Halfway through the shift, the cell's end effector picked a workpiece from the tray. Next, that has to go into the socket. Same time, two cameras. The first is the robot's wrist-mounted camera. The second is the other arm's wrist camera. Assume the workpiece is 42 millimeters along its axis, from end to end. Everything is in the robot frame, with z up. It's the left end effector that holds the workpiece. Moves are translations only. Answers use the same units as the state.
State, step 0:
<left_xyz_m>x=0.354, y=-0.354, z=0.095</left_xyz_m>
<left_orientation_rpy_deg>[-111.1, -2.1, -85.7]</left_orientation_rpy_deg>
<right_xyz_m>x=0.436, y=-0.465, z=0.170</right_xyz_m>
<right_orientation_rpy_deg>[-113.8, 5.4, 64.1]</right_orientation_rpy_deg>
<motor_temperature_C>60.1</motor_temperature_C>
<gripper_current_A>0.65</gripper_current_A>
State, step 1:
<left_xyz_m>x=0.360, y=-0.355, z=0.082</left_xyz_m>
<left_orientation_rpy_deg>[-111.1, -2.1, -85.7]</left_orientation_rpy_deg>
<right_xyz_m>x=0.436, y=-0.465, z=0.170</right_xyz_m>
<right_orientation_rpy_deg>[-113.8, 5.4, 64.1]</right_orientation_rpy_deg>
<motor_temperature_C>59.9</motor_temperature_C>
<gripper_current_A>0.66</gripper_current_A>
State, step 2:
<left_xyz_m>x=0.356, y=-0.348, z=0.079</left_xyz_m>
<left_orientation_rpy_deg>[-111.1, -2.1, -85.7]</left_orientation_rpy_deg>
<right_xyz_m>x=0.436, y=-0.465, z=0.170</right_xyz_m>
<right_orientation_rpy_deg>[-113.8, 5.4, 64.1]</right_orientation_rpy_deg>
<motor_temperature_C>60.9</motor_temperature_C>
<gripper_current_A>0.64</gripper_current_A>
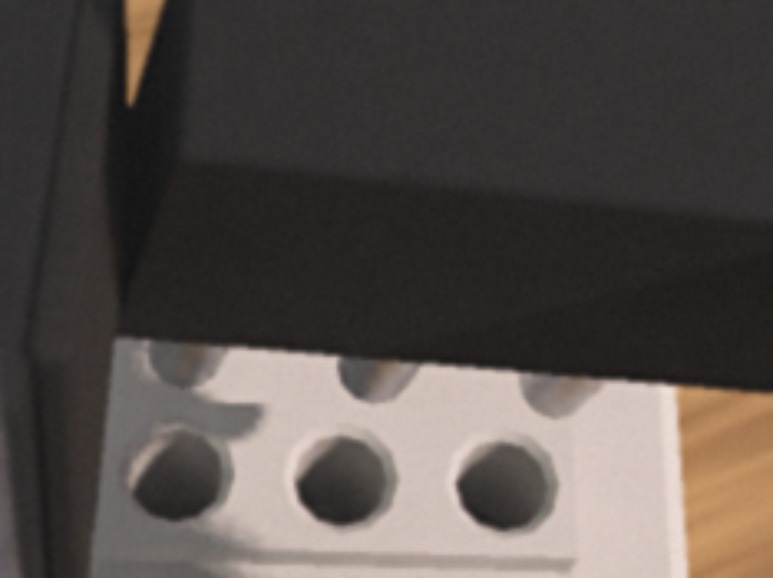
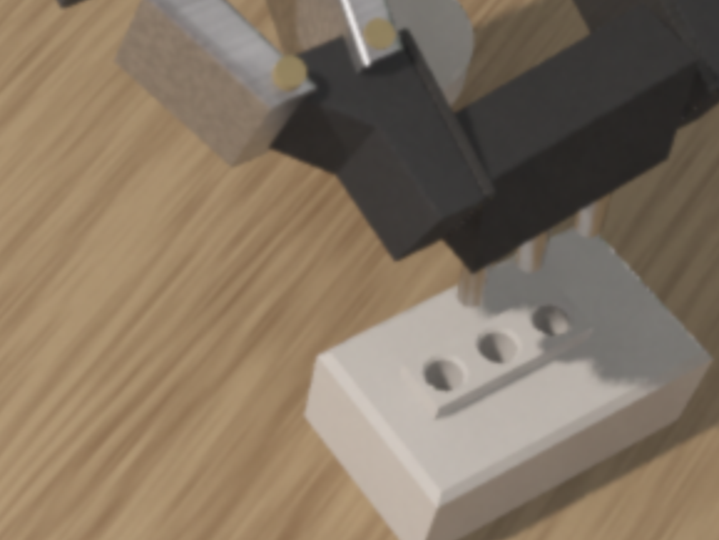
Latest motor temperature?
60.9 C
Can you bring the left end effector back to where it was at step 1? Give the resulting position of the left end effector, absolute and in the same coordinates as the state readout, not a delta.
x=0.360, y=-0.355, z=0.082
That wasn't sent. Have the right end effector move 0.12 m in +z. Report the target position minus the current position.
x=0.000, y=0.000, z=0.120
